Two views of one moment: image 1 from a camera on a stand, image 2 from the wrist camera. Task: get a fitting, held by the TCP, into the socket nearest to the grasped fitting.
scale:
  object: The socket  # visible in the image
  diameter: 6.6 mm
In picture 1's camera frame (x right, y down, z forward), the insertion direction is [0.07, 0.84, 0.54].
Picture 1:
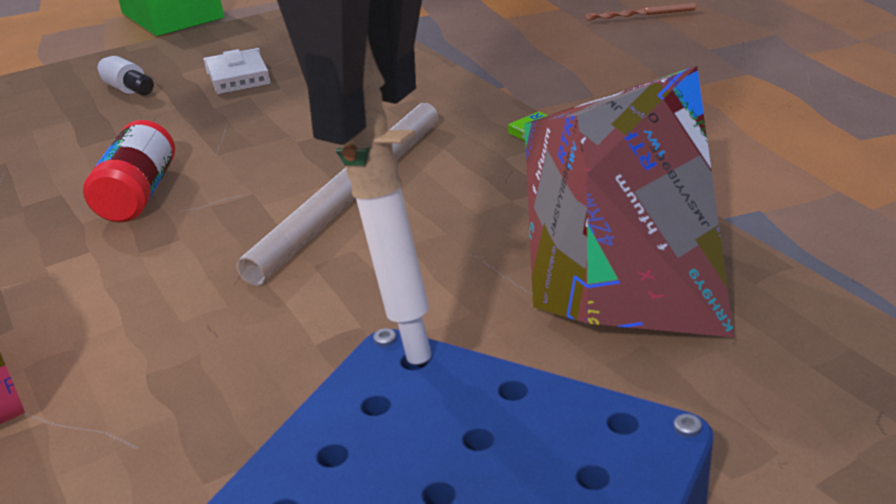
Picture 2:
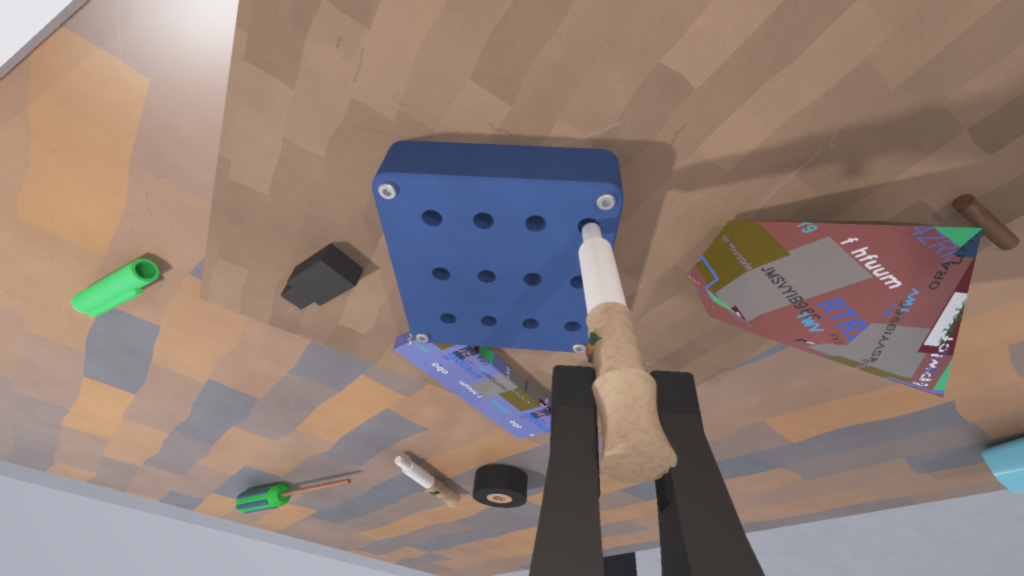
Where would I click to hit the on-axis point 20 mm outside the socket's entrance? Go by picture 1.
[405, 289]
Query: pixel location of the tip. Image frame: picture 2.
[590, 230]
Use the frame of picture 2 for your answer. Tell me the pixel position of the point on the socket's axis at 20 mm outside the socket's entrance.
[590, 271]
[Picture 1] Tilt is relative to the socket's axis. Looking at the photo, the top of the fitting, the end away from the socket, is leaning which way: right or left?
left
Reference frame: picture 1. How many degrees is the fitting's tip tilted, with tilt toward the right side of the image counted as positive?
6°
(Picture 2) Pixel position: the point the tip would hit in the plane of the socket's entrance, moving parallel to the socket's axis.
[590, 229]
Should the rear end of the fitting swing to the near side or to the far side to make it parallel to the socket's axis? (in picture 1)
near side
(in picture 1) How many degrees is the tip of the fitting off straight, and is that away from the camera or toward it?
8°, toward the camera
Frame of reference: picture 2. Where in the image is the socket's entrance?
[588, 226]
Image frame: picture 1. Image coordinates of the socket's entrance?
[414, 360]
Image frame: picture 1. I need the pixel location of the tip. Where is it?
[419, 357]
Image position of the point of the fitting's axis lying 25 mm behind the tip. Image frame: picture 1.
[395, 262]
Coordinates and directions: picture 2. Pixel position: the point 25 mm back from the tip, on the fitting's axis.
[600, 276]
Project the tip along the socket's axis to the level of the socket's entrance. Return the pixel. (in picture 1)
[419, 359]
